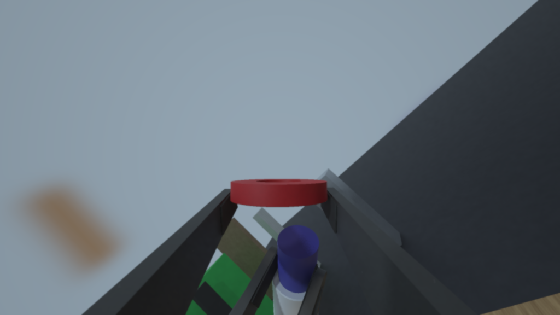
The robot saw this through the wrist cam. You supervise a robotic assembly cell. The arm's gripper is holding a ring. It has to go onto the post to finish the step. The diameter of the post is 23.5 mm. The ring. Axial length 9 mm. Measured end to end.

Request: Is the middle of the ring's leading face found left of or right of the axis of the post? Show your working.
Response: Leading end at [278, 198], post at [298, 240]
Gap along the axis ≈ 24.2 mm
Pushed straight on, it lands at [279, 231]
Its miss has a component of 18.5 px left
Scale that way ≈ 1.73 px/mm
Offset = 18.5 / 1.73 = 10.7 mm
Final answer: Left
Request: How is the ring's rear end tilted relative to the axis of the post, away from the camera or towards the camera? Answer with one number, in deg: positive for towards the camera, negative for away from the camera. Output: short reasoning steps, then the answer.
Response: Leading end at [278, 198]
10 mm back along its center line: [278, 180]
If it were straight, that would be at [278, 182]
The difference has a component of 4.9 px away from the camera
At about 1.02 px/mm, that's 4.9 / 1.02 = 4.8 mm
Its rear end leans asin(4.8 / 10) = 29° that way, so its leading end points towards the camera
Final answer: -29
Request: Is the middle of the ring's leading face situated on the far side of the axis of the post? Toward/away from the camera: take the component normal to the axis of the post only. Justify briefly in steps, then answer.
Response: Leading end at [278, 198], post at [298, 240]
Gap along the axis ≈ 24.2 mm
Pushed straight on, it lands at [279, 231]
Its miss has a component of 8.2 px away from the camera
Scale that way ≈ 1.35 px/mm
Offset = 8.2 / 1.35 = 6.1 mm
Final answer: Yes
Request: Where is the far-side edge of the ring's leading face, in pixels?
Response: [281, 193]
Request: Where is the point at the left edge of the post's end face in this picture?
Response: [277, 239]
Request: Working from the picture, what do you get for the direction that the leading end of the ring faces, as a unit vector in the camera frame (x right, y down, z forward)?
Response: [0.00, 1.00, -0.06]
